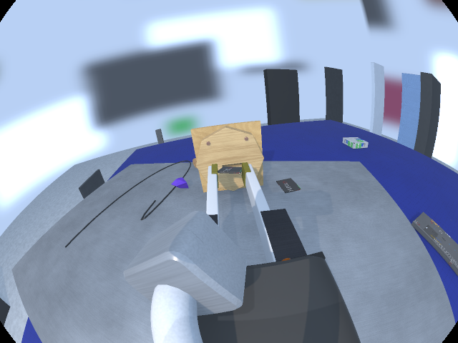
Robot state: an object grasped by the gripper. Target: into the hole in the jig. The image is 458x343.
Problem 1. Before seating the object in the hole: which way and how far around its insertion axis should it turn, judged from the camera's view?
counterclockwise 6°
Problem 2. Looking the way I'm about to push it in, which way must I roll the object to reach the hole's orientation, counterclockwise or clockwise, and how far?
Counterclockwise, 6°.
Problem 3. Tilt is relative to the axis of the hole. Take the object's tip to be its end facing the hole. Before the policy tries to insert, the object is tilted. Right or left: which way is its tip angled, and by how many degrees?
Right, 10 degrees
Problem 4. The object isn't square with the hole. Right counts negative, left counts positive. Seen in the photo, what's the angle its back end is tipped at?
10°
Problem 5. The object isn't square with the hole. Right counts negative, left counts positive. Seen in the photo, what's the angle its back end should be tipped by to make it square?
-10°
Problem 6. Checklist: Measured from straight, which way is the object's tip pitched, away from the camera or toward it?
The tip is pitched 17° away from the camera.
